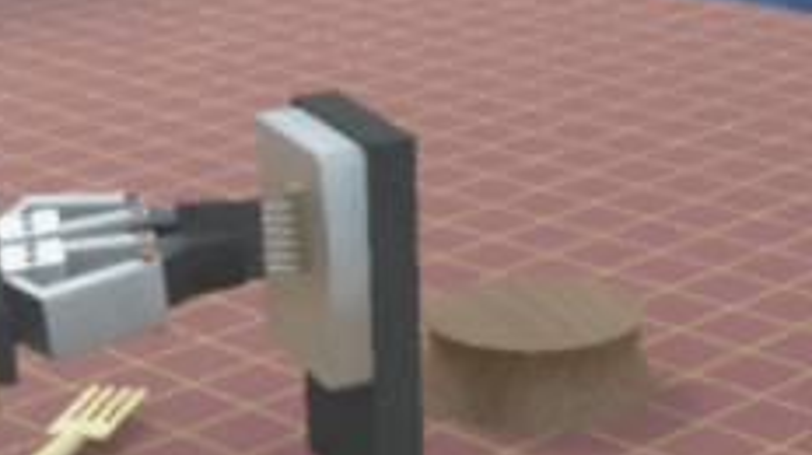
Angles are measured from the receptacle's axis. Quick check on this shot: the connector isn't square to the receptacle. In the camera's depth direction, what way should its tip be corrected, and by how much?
Away from the camera, 20°
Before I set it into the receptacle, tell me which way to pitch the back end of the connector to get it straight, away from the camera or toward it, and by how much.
Toward the camera by 20°
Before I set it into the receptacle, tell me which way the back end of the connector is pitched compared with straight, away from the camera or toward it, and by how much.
Away from the camera by 20°
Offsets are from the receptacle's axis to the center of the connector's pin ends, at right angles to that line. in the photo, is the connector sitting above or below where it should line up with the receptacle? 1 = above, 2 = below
2
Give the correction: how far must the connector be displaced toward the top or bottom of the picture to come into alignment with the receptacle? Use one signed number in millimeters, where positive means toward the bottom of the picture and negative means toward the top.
-2.1 mm
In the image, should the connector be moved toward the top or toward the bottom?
Top
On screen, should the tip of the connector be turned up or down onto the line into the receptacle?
up
